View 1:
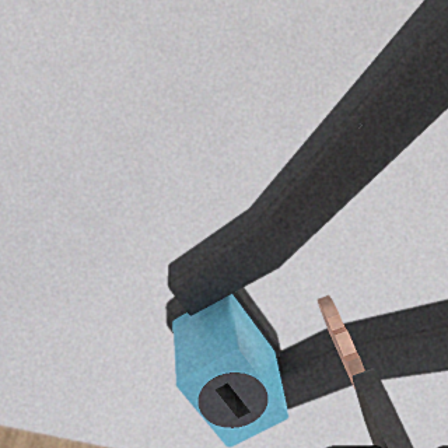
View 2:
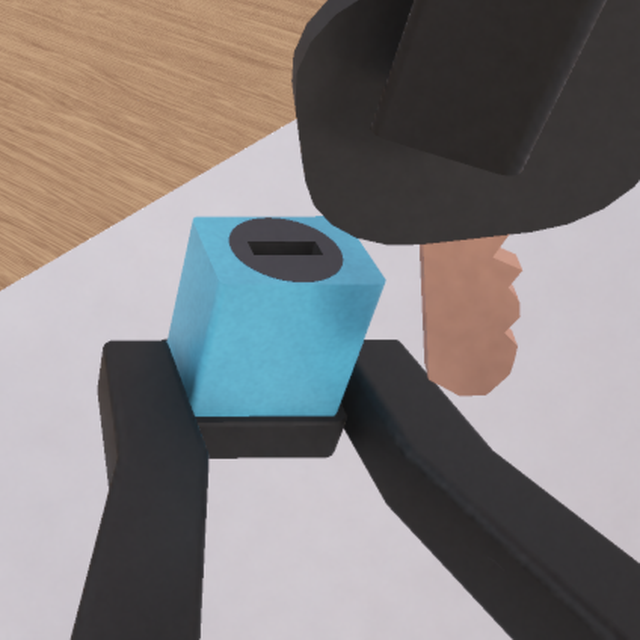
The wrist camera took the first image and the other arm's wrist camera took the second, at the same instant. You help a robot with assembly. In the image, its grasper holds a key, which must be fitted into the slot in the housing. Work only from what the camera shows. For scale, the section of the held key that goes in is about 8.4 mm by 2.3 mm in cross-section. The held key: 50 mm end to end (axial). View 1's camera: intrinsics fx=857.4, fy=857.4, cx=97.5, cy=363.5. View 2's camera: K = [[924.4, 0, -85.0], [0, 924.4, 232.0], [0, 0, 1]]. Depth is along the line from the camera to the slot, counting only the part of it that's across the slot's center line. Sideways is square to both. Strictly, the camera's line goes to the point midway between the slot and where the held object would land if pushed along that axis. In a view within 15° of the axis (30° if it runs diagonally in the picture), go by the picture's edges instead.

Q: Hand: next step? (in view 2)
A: Tilt the key's tail end 16° right and 11° to the far side, pivoting on its leading end. Turn it 13° counterclockwise, as seen from its tail end. Shift the key 24 mm left and 16 mm to the far side. Then slide it straight in.
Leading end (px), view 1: (323, 301)
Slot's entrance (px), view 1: (232, 400)
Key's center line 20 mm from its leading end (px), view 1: (361, 383)
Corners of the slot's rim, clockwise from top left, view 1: (214, 389), (227, 382), (250, 411), (238, 418)
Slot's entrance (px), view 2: (285, 248)
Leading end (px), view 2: (470, 387)
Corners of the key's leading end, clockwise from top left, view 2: (455, 380), (481, 378), (486, 395), (460, 396)
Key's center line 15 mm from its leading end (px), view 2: (470, 285)
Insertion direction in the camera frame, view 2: [0.00, 0.82, 0.58]
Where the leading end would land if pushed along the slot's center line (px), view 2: (468, 393)
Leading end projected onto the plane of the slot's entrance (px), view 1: (323, 298)
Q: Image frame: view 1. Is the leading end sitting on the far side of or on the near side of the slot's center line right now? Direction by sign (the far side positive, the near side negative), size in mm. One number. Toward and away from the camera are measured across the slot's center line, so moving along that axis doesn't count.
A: -19
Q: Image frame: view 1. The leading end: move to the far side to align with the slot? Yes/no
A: Yes
